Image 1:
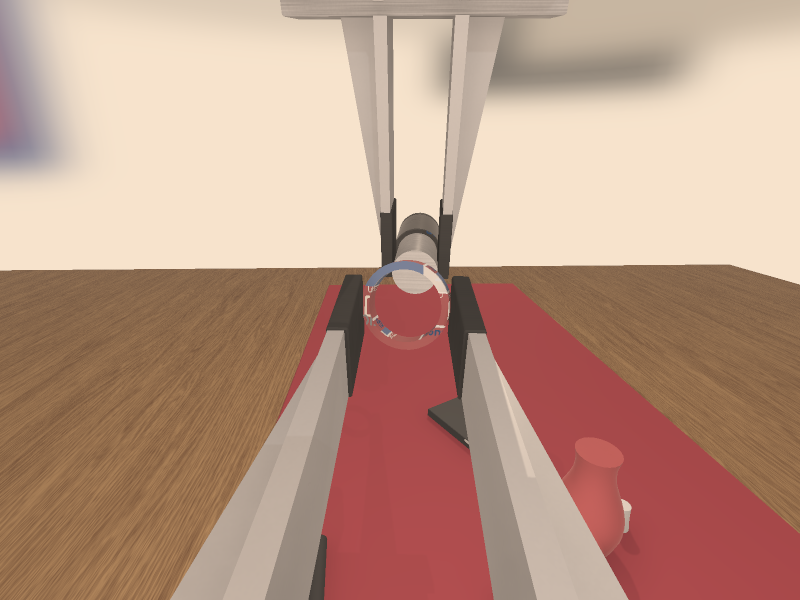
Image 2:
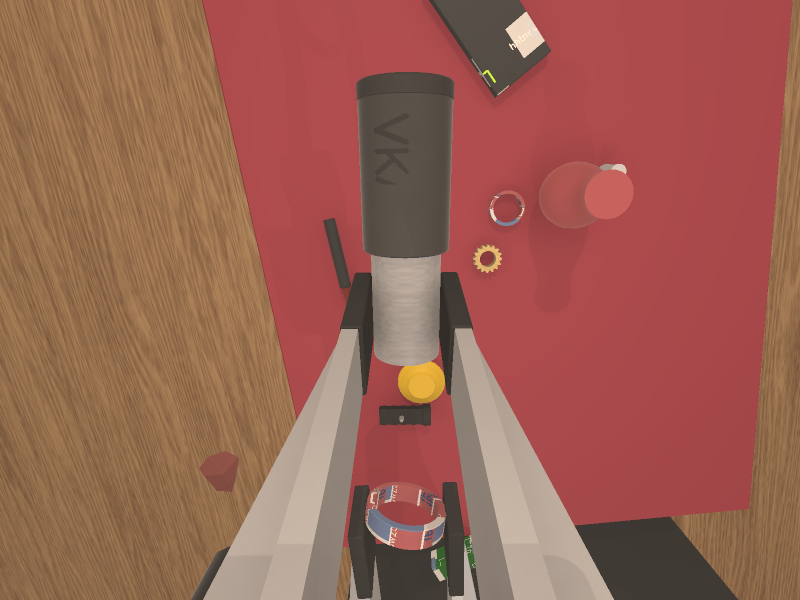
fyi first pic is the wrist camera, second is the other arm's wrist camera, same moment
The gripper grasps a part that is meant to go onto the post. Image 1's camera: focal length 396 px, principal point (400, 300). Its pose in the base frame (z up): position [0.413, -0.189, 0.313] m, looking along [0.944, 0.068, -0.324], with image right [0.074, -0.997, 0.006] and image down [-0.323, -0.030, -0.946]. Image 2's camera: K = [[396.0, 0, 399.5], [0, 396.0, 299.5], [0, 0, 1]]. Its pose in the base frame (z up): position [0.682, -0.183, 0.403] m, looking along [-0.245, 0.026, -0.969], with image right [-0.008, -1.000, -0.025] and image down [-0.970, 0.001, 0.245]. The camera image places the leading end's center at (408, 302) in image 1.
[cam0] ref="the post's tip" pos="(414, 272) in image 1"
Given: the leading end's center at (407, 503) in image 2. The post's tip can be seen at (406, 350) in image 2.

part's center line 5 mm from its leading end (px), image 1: (406, 305)
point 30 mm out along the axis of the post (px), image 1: (412, 292)
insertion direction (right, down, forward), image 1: [0.07, -0.39, 0.92]
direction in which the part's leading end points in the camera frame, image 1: [0.22, -0.16, 0.96]
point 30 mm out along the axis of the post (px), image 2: (406, 416)
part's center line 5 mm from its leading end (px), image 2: (405, 515)
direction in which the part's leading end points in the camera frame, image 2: [0.14, -0.99, -0.09]
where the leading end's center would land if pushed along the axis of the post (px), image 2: (406, 362)
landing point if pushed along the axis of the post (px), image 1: (415, 254)

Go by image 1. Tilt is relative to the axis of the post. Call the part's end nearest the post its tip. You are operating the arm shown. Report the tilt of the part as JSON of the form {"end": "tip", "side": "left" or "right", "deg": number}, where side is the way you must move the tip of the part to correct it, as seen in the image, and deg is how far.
{"end": "tip", "side": "left", "deg": 9.9}

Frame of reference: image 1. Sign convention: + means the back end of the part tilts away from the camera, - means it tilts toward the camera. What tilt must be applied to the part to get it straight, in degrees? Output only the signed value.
+12.5

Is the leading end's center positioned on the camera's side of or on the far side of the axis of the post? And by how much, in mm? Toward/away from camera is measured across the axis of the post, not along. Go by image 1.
10.2 mm to the camera's side

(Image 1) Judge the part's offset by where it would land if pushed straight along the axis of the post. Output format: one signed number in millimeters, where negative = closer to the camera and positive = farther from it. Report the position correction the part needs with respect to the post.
10.2

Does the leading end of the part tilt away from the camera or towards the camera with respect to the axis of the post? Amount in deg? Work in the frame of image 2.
13.3 degrees away
